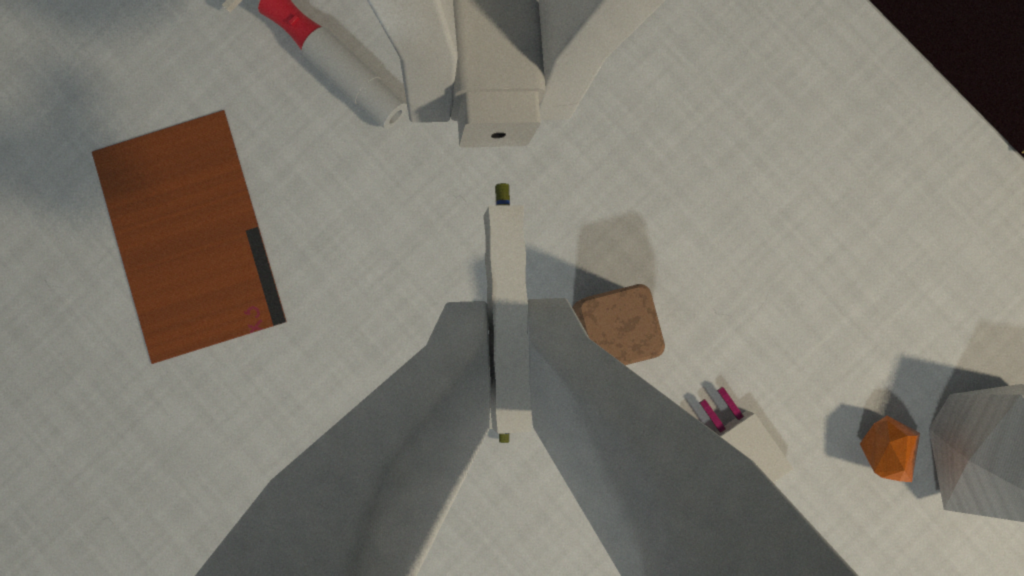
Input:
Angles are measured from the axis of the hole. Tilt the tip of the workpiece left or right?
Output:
Left
